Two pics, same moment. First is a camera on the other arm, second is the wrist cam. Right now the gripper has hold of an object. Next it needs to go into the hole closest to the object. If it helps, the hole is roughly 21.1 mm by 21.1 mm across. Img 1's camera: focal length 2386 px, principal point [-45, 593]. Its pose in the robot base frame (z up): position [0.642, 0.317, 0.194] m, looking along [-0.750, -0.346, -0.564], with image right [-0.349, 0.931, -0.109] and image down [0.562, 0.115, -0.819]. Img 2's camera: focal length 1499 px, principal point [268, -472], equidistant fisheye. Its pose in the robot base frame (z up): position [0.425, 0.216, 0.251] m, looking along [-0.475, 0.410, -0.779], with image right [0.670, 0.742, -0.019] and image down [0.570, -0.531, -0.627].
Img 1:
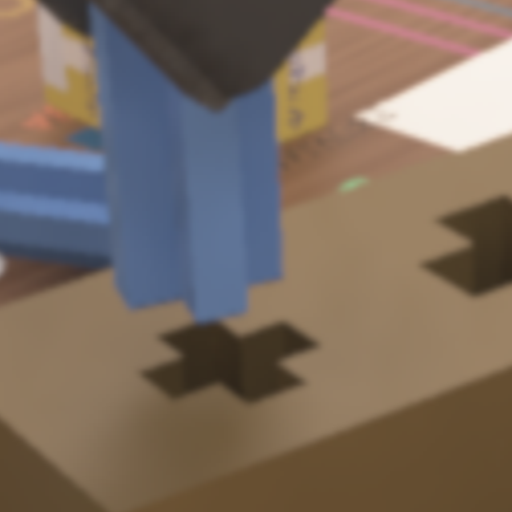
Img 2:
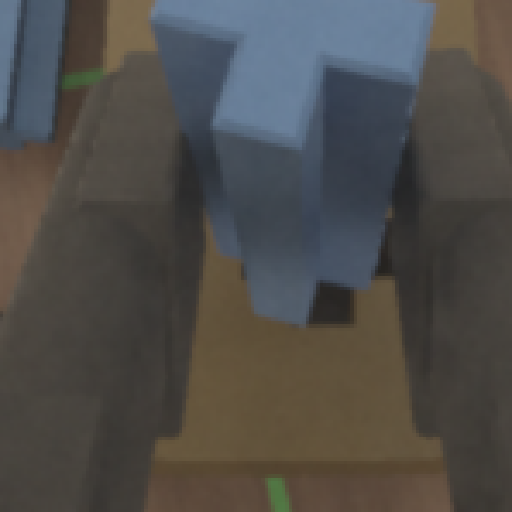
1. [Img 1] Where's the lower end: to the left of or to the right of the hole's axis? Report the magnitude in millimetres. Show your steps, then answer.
Lower end at [199, 286], hole at [229, 359]
Gap along the axis ≈ 9.3 mm
Pushed straight in, it lands at [202, 354]
Its miss has a component of 26.6 px to the left
Scale that way ≈ 8.3 px/mm
Offset = 26.6 / 8.3 = 3.2 mm
So: 3.2 mm left
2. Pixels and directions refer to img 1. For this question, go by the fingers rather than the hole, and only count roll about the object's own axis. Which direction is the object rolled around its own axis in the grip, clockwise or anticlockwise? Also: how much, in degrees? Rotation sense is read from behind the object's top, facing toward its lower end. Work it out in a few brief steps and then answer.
Across its lower end, its midline runs from [127, 301] to [270, 271]
Square in the fingers, that would run from [134, 309] to [261, 264]
So it's rolled about 15° clockwise
So: 15° clockwise
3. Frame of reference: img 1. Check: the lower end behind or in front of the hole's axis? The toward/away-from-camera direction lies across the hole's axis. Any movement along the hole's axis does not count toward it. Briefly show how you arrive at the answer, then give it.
Lower end at [199, 286], hole at [229, 359]
Gap along the axis ≈ 9.3 mm
Pushed straight in, it lands at [202, 354]
Its miss has a component of 6.1 px away from the viewer
Scale that way ≈ 4.05 px/mm
Offset = 6.1 / 4.05 = 1.5 mm
So: behind
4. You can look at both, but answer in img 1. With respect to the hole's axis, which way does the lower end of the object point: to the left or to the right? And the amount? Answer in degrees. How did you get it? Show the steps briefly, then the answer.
Lower end at [199, 286]
20 mm back along its center line: [188, 131]
If it were straight, that would be at [190, 131]
The difference has a component of 1.6 px to the left
At about 8.78 px/mm, that's 1.6 / 8.78 = 0.2 mm
Its top leans asin(0.2 / 20) = 1° that way, so its lower end points to the right
So: 1° right
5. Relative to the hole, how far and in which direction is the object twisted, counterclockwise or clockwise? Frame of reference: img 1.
It's twisted 15° clockwise.
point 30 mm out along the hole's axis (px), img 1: [218, 128]
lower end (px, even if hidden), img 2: [299, 251]
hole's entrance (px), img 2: [322, 249]
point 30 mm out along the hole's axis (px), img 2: [326, 200]
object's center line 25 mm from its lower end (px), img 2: [298, 210]
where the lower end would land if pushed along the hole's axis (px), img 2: [299, 264]
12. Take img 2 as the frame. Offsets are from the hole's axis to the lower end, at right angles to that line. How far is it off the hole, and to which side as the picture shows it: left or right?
2.9 mm to the left
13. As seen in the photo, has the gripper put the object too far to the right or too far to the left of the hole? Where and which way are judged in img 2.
It has put it too far to the left.
